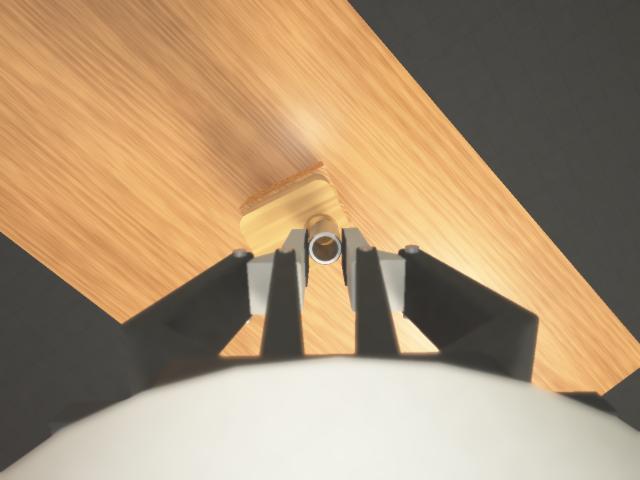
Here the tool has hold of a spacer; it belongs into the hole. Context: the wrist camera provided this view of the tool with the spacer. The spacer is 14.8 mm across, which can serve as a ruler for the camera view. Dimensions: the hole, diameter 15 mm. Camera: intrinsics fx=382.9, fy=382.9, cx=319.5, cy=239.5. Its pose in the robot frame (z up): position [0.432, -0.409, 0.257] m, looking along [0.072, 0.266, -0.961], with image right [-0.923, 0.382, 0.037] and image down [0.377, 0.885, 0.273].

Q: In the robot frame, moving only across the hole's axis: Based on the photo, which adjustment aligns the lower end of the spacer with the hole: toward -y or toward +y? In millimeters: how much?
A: -y, 0.7 mm
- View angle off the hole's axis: 14.7°
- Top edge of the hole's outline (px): [320, 216]
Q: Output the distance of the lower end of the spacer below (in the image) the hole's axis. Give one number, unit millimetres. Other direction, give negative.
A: 0.0
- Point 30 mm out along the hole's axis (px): [323, 247]
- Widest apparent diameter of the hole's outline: 29 px
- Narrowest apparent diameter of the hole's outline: 28 px
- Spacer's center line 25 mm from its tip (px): [325, 247]
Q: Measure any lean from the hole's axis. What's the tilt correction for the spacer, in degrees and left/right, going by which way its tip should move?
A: 2.3° left
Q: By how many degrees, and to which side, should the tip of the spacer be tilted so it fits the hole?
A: 2.3° to the left
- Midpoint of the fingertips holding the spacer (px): [325, 247]
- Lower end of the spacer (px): [324, 234]
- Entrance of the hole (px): [320, 230]
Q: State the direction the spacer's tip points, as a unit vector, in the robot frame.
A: [-0.03, 0.04, -1.00]
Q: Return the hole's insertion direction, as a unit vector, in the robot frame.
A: [0.00, 0.00, -1.00]
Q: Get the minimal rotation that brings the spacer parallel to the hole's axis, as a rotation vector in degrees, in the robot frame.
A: [-2, -2, 0]
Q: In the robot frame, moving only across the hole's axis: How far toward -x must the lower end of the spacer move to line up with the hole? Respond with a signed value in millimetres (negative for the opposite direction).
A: -1.5
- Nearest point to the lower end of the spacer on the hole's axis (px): [321, 234]
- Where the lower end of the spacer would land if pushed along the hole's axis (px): [324, 230]
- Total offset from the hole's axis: 1.7 mm
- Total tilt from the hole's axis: 2.6°
